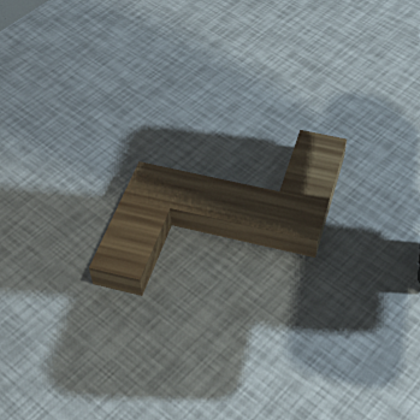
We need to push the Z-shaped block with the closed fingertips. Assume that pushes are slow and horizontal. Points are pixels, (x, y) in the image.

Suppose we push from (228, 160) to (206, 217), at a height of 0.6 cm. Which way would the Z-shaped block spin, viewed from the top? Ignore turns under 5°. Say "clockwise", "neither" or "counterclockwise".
counterclockwise
